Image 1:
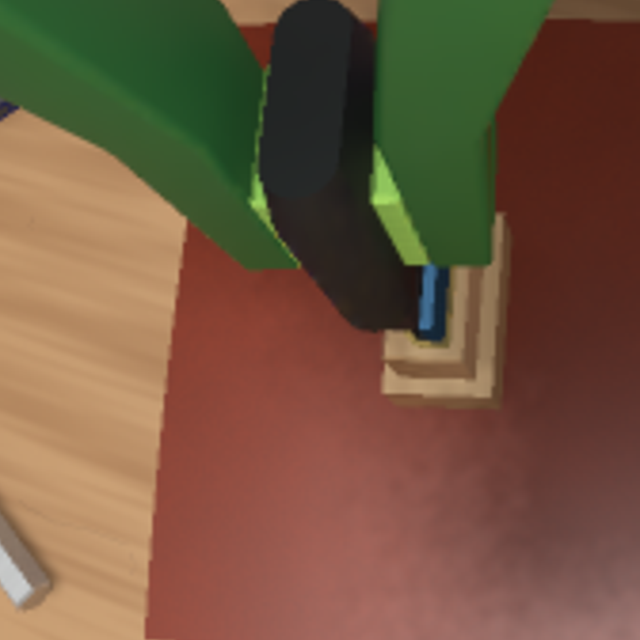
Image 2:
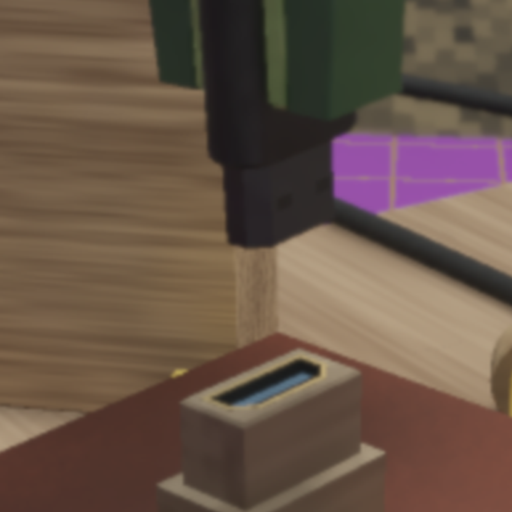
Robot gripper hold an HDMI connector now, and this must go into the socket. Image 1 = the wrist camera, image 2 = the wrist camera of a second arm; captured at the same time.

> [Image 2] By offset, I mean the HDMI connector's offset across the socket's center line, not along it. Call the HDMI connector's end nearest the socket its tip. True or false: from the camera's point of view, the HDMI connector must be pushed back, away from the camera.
False
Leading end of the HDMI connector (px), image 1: (398, 263)
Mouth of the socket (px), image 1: (427, 279)
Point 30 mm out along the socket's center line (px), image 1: (365, 183)
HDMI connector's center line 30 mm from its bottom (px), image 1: (328, 135)
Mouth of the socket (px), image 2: (272, 384)
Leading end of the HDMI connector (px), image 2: (288, 229)
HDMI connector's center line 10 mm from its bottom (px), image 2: (284, 133)
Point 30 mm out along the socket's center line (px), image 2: (269, 102)
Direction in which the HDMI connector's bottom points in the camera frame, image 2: [0.01, 0.83, 0.56]
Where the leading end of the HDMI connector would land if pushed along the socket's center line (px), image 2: (288, 374)
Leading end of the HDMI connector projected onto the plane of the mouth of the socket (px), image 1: (429, 305)
